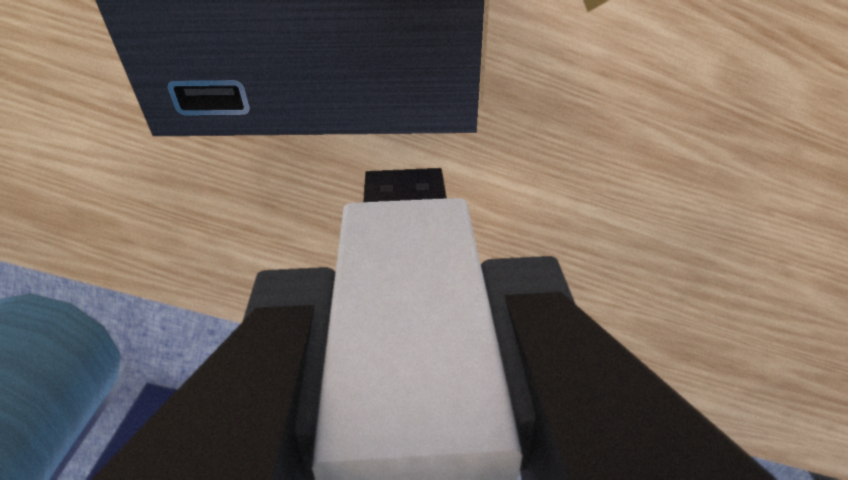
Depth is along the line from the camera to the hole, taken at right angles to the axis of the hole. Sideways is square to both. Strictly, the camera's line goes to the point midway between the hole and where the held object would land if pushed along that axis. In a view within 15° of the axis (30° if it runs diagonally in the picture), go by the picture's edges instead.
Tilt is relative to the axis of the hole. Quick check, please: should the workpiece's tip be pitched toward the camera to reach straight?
Yes
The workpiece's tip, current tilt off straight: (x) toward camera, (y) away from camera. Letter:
y
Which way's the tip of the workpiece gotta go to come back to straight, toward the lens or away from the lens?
Toward
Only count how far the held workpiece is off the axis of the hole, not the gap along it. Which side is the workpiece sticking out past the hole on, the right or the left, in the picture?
right
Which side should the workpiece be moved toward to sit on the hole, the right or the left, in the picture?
left
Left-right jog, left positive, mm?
35.5 mm
